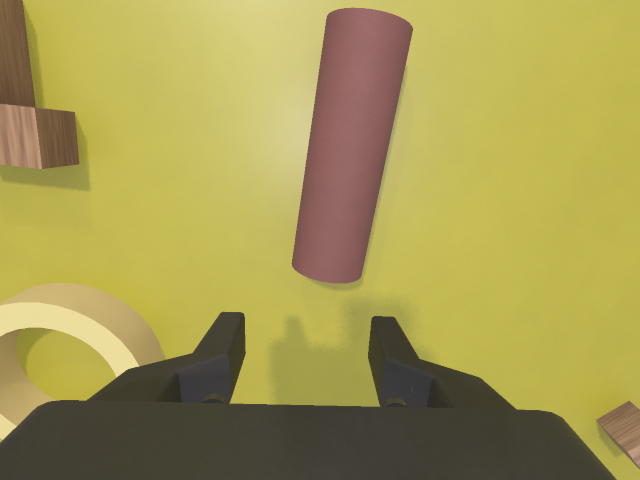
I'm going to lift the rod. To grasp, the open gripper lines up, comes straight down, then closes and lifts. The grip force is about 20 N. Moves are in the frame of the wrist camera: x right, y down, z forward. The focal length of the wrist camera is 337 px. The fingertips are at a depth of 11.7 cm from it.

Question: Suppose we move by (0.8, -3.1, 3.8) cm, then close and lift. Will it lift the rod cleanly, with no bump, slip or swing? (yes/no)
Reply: no

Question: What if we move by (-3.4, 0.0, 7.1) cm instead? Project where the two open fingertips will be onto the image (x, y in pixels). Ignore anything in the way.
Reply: (211, 298) and (289, 301)

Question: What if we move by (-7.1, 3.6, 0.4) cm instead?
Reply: (46, 434) and (169, 436)

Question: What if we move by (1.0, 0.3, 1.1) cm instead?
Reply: (278, 335) and (391, 338)
